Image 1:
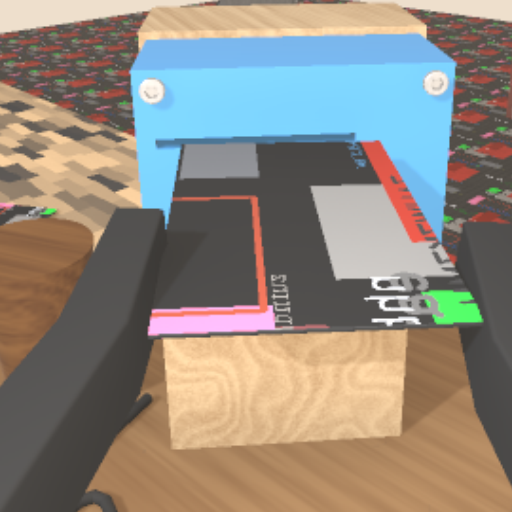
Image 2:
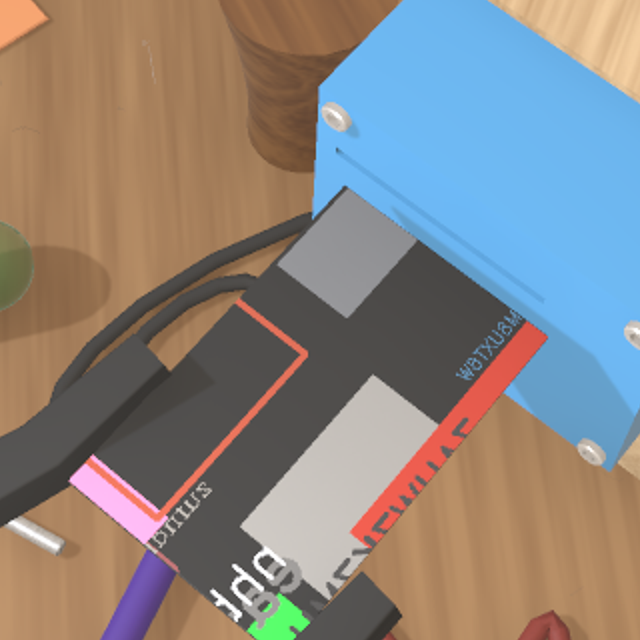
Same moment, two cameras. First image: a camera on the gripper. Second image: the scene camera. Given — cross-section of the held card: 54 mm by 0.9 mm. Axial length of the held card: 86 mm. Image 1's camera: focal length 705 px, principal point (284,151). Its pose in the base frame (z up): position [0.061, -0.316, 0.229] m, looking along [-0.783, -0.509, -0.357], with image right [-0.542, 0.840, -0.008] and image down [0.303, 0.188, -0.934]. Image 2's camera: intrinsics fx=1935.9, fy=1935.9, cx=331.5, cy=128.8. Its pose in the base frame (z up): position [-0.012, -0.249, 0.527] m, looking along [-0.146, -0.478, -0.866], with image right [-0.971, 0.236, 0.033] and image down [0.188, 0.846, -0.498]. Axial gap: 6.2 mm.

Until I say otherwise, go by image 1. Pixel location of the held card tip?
(281,143)
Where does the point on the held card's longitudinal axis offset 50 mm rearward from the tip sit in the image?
(298,227)
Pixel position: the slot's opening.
(256,140)
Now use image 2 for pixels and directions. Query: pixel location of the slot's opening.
(437,224)
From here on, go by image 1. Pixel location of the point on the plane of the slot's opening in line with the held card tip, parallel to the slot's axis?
(279,136)
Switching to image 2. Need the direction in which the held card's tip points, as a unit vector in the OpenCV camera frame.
[0.63, -0.66, 0.40]
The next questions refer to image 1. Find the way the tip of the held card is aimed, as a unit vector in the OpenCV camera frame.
[-0.08, -0.36, 0.93]
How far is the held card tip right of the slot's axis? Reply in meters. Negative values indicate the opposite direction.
0.007
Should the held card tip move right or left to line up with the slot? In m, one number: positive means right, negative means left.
-0.007
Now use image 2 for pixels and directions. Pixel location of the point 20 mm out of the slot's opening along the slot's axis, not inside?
(379,289)
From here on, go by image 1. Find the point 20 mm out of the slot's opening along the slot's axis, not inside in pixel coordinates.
(259,167)
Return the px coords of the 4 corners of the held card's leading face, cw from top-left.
(186,144), (374,140), (374,143), (186,147)
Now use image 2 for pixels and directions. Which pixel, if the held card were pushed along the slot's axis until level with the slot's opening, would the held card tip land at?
(462,239)
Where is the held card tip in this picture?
(444,259)
